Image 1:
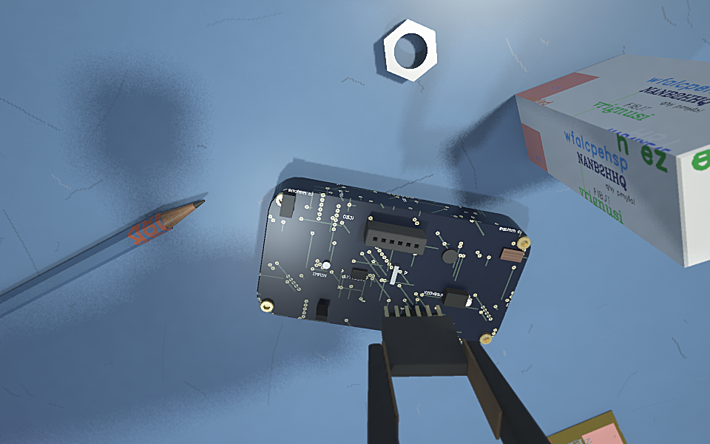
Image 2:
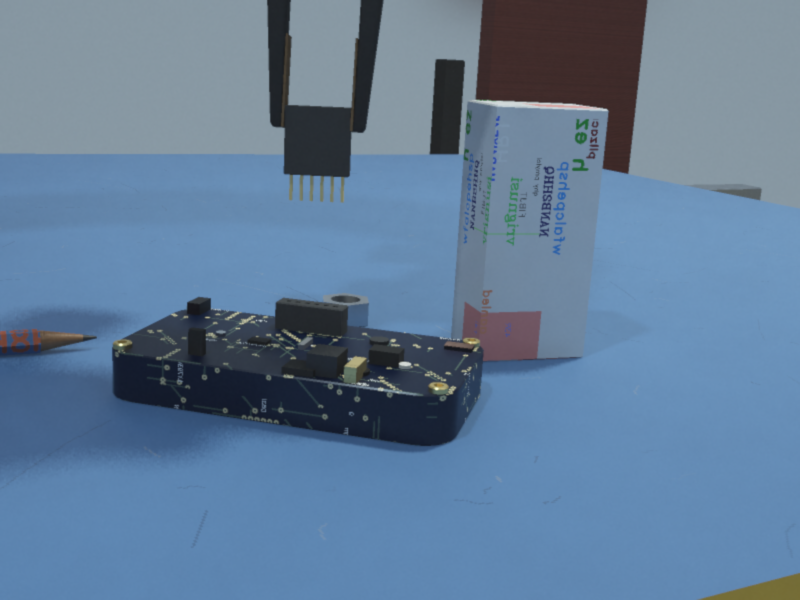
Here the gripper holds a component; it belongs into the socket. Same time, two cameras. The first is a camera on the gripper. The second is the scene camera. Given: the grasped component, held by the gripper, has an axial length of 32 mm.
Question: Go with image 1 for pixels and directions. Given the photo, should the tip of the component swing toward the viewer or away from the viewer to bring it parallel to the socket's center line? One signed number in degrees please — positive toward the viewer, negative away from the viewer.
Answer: 2
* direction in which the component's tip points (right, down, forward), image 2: [-0.04, 0.98, 0.21]
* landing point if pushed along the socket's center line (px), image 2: (312, 307)
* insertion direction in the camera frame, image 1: [-0.03, -0.40, 0.92]
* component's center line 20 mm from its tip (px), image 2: (317, 141)
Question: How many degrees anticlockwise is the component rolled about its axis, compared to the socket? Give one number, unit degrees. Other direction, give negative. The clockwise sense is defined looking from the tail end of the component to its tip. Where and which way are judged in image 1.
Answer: 12
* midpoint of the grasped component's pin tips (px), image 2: (316, 201)
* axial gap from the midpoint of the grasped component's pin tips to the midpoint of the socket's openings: 3.7 cm
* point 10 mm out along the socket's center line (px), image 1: (399, 254)
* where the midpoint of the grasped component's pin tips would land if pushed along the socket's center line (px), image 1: (398, 255)
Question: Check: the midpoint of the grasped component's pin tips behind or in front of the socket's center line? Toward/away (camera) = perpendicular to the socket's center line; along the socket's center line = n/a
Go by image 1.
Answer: behind
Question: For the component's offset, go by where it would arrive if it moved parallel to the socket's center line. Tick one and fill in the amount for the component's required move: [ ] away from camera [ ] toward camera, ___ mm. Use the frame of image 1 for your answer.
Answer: Toward camera, 6 mm
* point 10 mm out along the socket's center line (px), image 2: (312, 275)
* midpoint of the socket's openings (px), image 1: (396, 242)
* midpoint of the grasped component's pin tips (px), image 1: (411, 306)
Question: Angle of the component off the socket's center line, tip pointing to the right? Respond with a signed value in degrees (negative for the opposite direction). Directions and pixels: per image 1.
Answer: 0
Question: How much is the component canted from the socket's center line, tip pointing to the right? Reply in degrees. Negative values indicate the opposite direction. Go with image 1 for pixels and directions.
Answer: 0
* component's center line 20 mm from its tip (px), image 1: (420, 343)
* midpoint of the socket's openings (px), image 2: (311, 303)
